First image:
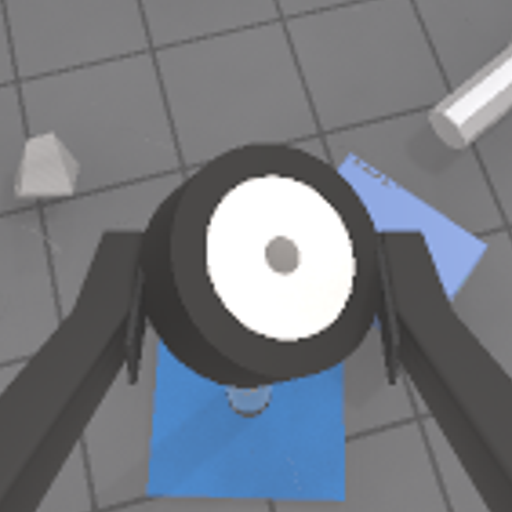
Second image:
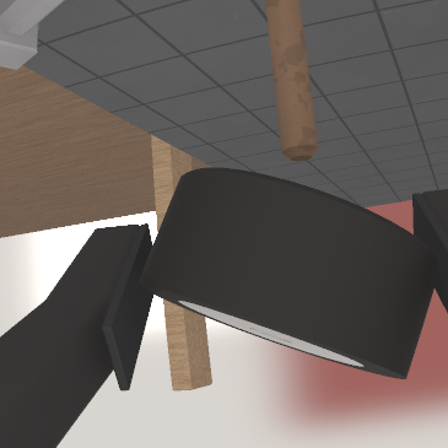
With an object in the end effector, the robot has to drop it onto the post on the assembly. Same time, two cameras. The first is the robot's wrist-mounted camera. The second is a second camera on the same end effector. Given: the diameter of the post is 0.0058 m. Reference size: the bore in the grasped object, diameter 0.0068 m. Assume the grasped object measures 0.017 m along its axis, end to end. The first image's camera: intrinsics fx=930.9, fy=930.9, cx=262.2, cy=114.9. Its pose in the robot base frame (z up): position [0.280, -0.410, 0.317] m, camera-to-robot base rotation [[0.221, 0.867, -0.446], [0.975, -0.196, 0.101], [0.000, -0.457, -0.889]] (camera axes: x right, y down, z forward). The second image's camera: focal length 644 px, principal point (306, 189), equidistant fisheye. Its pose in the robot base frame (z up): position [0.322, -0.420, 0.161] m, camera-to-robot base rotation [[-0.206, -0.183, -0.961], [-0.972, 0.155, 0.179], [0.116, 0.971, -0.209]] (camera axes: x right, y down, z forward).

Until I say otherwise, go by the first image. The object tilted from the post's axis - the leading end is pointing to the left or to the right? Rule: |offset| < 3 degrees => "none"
Left
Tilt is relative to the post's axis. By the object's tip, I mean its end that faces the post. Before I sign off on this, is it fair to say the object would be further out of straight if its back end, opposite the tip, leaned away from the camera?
No
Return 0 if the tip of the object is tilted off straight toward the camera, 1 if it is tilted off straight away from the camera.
1
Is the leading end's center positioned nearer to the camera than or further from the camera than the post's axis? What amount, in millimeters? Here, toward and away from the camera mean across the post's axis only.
0.1 mm nearer
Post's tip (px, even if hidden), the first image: (242, 291)
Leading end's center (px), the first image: (241, 275)
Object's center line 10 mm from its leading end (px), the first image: (264, 264)
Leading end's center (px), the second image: (309, 225)
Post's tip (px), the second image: (301, 158)
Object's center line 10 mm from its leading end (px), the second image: (287, 287)
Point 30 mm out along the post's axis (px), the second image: (324, 353)
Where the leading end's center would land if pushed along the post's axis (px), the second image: (300, 158)
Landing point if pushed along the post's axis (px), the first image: (242, 291)
